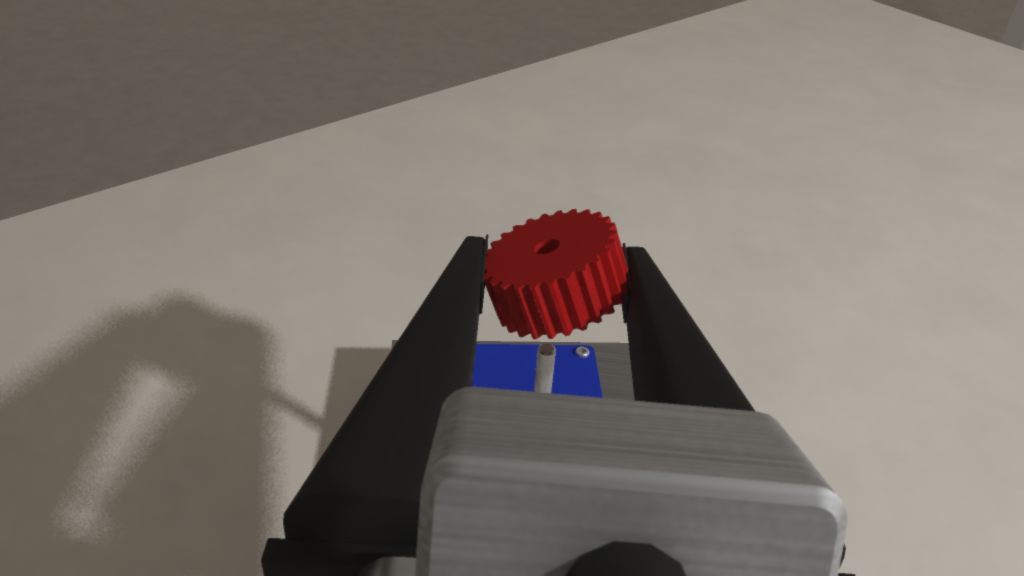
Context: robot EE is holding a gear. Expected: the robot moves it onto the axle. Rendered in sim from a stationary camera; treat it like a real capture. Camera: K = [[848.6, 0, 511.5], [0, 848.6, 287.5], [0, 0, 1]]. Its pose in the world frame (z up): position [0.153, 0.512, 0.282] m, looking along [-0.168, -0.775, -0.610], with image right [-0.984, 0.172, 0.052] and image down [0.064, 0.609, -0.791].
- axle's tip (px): (546, 348)
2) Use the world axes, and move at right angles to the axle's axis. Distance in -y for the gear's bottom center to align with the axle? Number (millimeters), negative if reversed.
1
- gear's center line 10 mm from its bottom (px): (554, 268)
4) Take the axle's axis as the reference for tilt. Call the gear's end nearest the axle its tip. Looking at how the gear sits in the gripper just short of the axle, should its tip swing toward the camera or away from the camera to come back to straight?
Its tip should swing 3° away from the camera.
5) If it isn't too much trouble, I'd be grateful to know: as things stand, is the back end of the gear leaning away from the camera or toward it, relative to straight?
Away
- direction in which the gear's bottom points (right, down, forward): [0.30, 0.81, 0.51]
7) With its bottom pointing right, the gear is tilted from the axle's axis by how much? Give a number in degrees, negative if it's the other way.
21
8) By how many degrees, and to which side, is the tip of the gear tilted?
21° to the right
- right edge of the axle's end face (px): (554, 348)
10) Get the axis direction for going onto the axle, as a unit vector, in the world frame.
[0.00, 0.00, -1.00]
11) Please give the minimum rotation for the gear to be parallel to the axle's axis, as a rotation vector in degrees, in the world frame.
[-9, -19, 0]
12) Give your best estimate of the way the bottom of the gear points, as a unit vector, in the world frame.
[-0.33, 0.15, -0.93]
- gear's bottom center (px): (563, 295)
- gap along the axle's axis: 21 mm
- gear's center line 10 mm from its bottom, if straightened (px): (566, 268)
